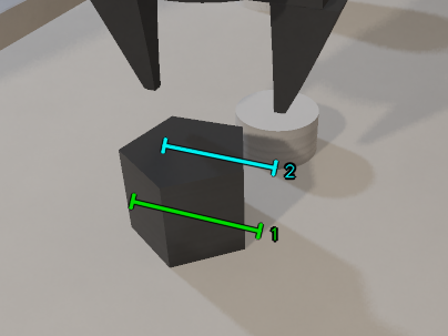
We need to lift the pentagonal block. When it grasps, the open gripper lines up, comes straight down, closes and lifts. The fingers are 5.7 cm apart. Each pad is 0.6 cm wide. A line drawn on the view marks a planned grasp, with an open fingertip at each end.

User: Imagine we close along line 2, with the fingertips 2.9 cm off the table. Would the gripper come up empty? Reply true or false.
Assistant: false
